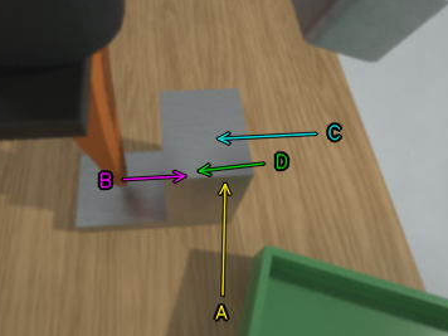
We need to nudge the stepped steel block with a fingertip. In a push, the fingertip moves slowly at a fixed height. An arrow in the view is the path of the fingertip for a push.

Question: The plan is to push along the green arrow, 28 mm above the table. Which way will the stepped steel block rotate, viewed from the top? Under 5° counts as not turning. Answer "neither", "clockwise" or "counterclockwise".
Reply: neither
